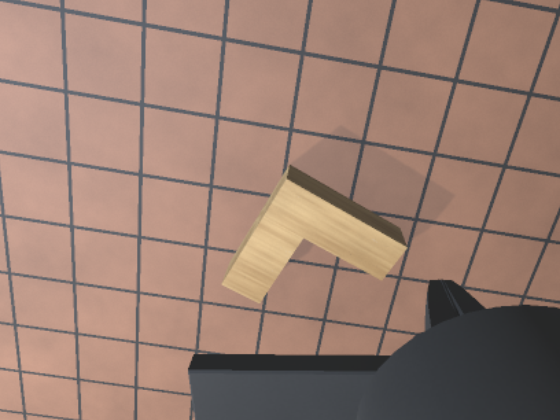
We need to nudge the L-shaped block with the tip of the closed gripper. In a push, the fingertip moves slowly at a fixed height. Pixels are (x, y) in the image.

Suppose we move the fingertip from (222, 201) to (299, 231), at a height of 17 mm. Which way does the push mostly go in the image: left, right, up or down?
right

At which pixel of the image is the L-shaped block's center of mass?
(306, 234)

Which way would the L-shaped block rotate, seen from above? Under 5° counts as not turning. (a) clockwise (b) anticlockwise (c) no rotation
c
